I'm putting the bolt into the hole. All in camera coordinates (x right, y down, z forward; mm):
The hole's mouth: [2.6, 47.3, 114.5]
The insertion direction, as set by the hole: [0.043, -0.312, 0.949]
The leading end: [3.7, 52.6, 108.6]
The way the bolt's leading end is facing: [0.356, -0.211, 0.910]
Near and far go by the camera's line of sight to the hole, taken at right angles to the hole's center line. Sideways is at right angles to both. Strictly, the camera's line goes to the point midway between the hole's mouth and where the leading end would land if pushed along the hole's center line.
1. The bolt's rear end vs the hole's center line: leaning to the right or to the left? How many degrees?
18.5° left

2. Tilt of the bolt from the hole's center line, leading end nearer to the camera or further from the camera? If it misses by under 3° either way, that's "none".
further

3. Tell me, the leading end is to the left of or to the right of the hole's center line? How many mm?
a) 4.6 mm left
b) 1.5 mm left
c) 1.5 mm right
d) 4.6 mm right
c

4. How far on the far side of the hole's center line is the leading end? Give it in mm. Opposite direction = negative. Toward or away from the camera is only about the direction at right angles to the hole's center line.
+3.2
